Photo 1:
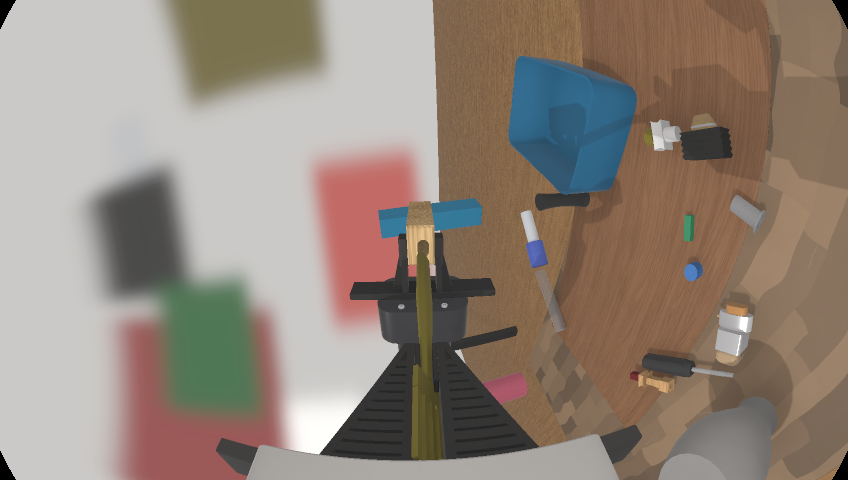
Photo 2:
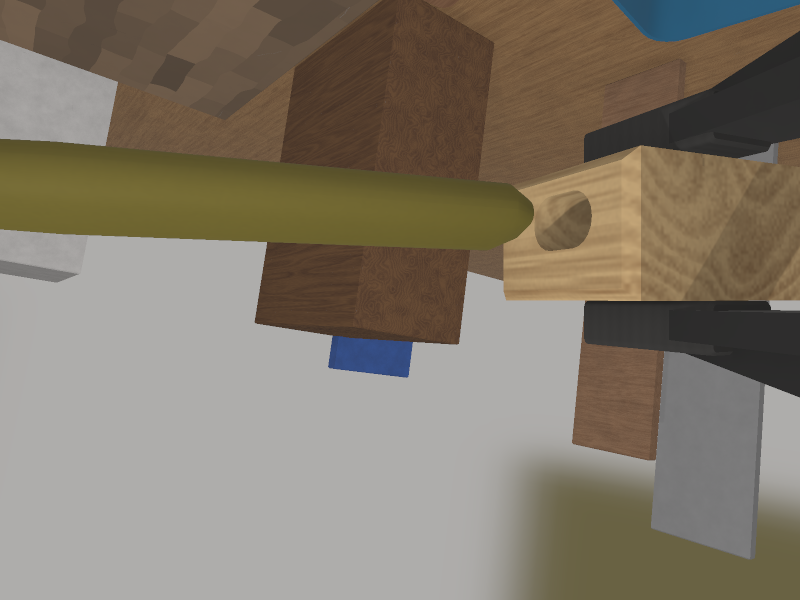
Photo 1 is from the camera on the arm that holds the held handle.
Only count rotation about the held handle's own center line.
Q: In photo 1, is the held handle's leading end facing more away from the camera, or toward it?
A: Away
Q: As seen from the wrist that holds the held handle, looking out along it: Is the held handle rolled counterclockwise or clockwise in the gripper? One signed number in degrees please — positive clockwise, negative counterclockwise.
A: -25.4
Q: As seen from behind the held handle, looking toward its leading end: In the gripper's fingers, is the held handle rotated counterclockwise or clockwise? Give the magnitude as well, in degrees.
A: Counterclockwise, 25.4 deg
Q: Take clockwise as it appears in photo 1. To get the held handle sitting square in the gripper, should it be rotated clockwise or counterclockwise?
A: Clockwise
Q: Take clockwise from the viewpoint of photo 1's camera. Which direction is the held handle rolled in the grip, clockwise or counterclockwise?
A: Counterclockwise
